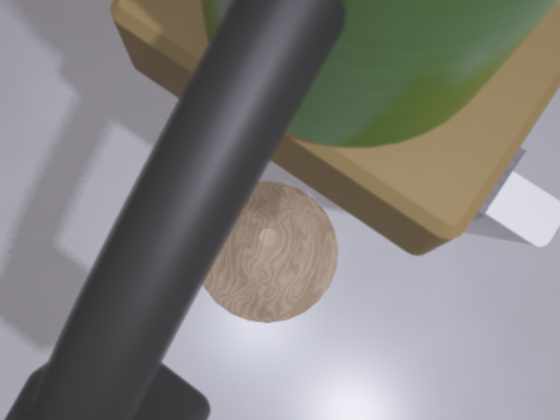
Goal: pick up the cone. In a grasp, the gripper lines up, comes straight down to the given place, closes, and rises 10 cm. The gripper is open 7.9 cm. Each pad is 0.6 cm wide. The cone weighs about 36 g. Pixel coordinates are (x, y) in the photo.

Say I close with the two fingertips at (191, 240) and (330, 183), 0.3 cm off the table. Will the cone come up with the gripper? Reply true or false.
false
